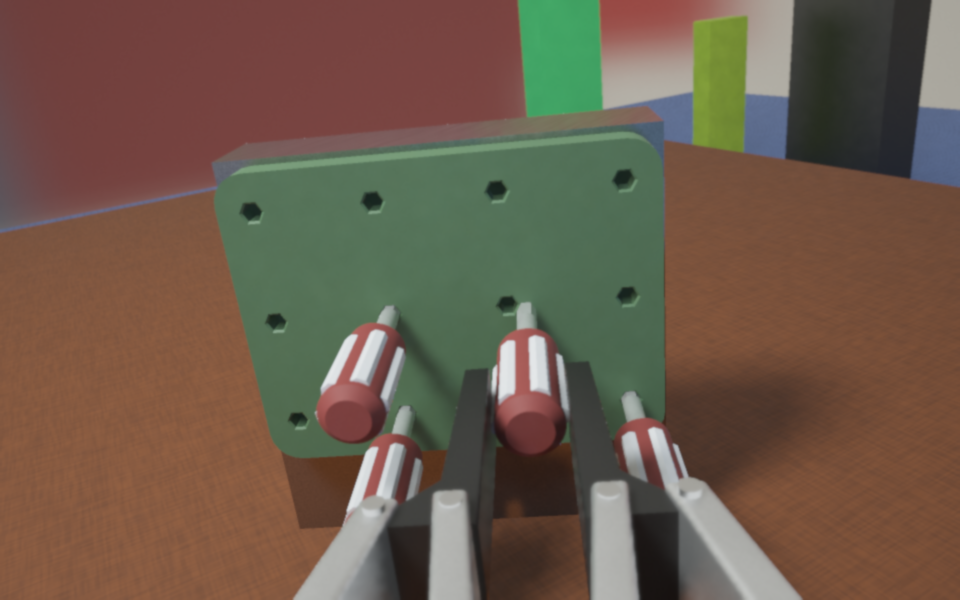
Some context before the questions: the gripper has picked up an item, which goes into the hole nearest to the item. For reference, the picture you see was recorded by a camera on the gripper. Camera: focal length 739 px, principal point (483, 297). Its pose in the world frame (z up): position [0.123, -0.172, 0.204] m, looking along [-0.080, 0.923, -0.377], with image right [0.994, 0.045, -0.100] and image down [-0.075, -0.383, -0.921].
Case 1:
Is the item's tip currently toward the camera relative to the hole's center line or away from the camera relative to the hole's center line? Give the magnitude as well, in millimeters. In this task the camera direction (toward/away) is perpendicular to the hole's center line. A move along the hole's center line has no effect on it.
Away, 1.3 mm
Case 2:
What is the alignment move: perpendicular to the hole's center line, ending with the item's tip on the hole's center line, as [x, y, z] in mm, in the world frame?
[-6.3, 0.0, 1.9]
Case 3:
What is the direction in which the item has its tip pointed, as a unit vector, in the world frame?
[0.00, 1.00, 0.00]
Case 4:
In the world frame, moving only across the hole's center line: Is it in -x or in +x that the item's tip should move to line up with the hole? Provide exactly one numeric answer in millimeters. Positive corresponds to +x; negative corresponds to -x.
-6.3
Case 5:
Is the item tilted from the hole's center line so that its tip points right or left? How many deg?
0°
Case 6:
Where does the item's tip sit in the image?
(526, 309)
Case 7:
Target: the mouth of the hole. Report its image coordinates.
(507, 305)
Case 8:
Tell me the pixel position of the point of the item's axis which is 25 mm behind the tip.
(527, 341)
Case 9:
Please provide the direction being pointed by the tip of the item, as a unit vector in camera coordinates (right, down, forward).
[0.04, -0.38, 0.92]
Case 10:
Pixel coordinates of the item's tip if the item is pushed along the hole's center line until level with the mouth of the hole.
(526, 309)
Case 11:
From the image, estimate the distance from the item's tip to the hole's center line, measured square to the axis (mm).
6.5 mm
